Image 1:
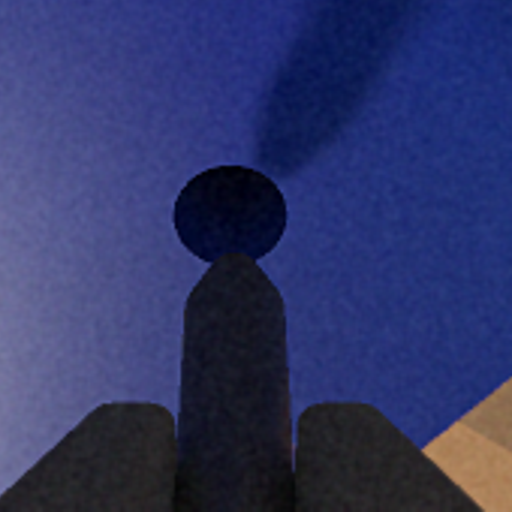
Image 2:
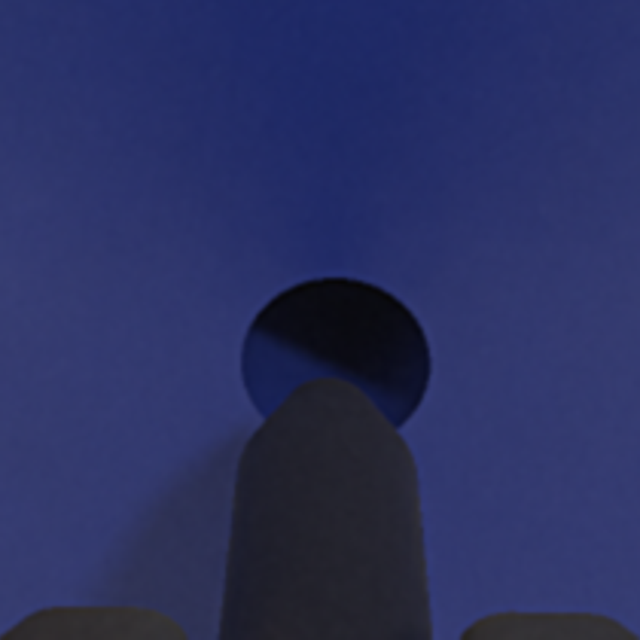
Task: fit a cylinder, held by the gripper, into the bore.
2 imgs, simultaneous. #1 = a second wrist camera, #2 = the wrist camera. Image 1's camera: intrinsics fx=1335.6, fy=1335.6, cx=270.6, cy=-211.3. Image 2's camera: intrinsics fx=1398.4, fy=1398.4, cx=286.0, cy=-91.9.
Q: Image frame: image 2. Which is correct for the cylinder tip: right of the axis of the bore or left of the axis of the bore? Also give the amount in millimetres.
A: 0 mm

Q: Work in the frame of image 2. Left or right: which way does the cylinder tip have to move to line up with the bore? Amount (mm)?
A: 0 mm

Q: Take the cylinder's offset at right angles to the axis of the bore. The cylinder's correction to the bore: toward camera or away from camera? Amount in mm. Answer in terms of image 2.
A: Away from camera, 1 mm.

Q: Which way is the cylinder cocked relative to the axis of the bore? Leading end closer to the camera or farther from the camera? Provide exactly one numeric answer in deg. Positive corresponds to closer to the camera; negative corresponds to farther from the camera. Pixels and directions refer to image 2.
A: 0

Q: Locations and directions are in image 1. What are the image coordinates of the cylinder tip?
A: [234, 276]

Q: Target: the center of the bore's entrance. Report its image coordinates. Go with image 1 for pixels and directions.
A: [230, 216]

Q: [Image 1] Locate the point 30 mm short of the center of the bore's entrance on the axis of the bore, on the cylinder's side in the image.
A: [229, 428]

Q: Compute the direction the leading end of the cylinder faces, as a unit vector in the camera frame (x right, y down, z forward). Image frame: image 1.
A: [-0.03, -0.25, 0.97]

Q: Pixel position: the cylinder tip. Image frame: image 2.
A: [327, 420]

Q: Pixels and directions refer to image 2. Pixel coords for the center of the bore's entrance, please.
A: [335, 364]

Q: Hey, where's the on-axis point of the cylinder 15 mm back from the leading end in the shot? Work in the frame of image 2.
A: [326, 615]

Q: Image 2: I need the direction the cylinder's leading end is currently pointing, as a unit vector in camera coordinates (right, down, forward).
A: [0.03, -0.22, 0.98]

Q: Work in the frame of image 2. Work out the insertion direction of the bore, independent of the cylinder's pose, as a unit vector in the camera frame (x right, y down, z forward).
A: [0.03, -0.22, 0.98]

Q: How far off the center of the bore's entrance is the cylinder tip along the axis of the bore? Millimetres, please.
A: 8 mm

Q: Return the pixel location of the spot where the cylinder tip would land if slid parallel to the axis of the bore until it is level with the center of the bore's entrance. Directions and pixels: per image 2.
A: [328, 343]

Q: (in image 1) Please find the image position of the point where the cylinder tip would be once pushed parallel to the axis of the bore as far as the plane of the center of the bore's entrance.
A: [234, 228]

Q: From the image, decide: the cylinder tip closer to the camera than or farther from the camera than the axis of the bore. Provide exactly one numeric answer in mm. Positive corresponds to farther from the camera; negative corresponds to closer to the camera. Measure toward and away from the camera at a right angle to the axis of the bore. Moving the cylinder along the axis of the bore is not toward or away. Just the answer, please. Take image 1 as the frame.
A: 1

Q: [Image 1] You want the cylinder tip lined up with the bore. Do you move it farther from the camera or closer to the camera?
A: closer
